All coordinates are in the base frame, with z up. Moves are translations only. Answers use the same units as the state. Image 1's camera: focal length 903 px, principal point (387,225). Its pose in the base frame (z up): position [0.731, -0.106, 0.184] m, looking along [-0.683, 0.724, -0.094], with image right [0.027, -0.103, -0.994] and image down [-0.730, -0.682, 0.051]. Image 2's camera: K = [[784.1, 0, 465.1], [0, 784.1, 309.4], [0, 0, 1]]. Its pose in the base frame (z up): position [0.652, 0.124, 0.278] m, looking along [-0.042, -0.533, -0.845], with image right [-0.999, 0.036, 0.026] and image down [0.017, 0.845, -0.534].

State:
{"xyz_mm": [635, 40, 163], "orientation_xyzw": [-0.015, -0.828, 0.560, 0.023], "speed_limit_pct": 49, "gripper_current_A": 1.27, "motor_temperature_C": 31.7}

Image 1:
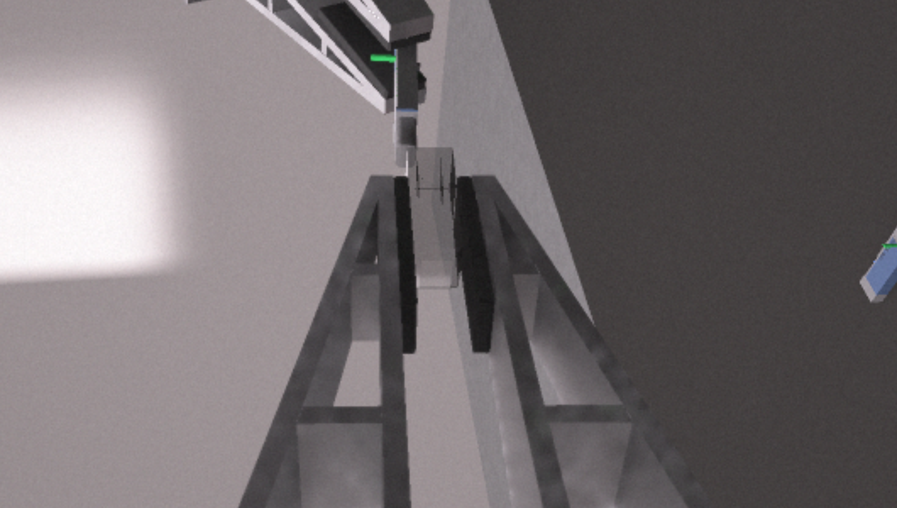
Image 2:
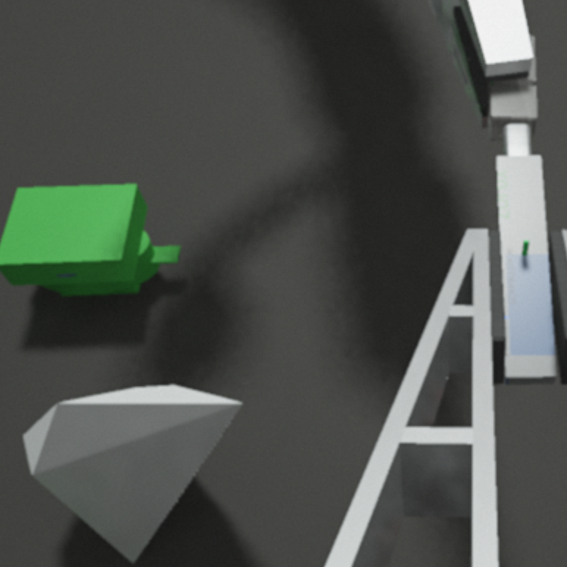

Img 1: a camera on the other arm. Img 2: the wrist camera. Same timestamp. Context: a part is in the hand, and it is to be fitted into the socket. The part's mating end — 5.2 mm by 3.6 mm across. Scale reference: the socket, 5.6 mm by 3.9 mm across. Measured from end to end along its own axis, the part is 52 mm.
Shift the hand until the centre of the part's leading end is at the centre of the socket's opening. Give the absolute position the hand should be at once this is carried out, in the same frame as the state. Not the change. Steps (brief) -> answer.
Now at [635, 40, 163]
Move by [0, -3, -3]
x: 635 + 0 = 635
y: 40 - 3 = 37
z: 163 - 3 = 160
Answer: [635, 37, 160]

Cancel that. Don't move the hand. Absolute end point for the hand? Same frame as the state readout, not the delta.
[635, 40, 163]
